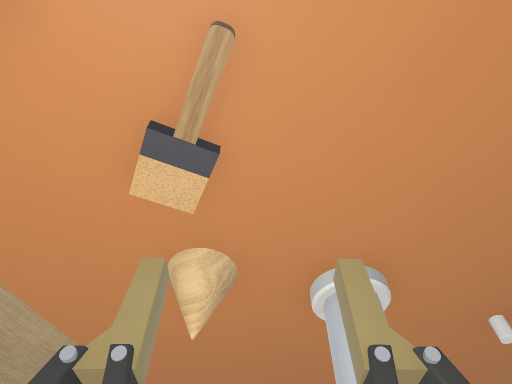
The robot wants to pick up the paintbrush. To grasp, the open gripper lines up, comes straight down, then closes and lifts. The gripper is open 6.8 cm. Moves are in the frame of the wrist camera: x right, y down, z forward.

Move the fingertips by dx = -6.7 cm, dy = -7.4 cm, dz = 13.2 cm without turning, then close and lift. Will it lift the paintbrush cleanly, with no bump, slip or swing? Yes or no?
Yes
